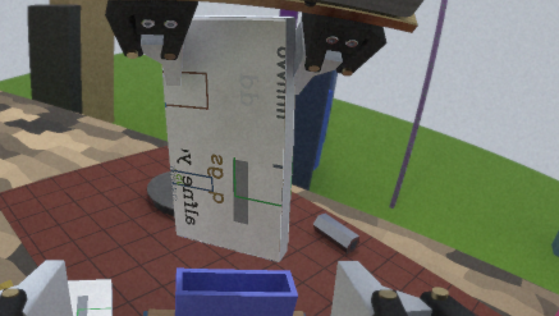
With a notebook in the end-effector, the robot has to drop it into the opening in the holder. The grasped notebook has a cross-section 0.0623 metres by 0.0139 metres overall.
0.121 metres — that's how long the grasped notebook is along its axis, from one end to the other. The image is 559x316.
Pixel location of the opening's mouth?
(236, 282)

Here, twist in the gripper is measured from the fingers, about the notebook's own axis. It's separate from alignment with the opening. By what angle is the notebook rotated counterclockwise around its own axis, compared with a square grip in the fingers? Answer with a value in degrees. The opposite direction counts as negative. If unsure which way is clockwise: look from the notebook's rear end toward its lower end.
-32

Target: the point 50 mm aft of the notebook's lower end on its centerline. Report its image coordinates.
(228, 159)

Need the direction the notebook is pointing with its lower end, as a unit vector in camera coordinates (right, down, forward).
[0.04, 0.85, 0.52]

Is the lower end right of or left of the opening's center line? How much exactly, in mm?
left, 6.4 mm

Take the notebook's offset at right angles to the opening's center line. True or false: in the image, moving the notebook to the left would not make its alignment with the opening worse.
False

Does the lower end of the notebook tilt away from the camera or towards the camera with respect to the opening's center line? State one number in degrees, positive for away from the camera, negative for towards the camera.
-1

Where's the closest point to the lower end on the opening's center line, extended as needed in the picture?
(242, 240)

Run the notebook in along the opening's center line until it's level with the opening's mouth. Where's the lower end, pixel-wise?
(225, 284)

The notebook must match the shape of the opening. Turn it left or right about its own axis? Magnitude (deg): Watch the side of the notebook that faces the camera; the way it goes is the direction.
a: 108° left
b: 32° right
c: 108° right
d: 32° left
b

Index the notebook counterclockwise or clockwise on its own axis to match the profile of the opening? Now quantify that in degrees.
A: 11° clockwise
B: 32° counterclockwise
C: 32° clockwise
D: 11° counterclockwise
B

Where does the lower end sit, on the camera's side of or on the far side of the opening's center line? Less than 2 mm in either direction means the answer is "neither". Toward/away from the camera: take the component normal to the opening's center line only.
camera's side

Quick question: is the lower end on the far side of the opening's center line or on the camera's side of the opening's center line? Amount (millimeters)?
camera's side, 3.9 mm

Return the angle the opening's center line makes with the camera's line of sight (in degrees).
50°

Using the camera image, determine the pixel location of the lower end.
(230, 243)
